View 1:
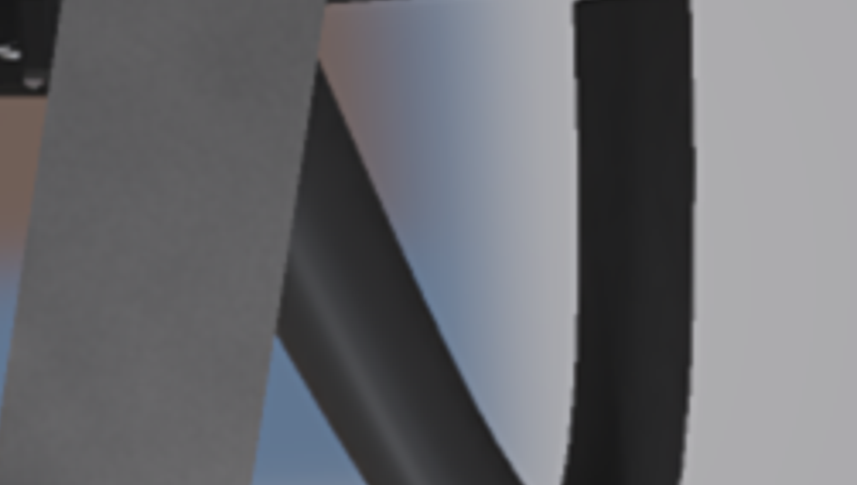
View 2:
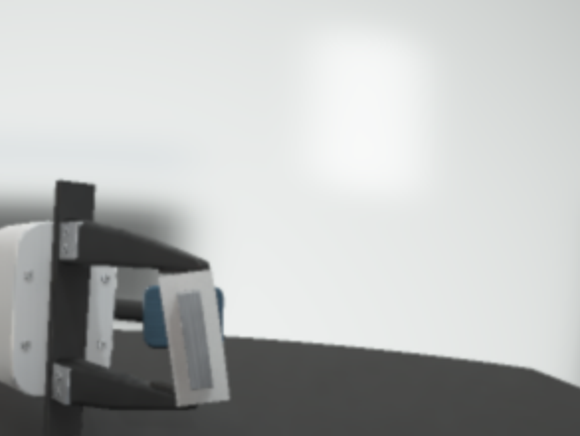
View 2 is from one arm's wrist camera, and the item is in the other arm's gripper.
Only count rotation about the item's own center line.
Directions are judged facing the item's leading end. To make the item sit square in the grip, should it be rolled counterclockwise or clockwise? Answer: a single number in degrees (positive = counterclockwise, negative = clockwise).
-13

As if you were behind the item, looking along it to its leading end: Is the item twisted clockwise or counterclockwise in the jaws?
Clockwise

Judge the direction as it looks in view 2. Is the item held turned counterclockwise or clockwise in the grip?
Counterclockwise

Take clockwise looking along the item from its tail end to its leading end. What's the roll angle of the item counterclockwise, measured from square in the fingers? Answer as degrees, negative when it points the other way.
-13
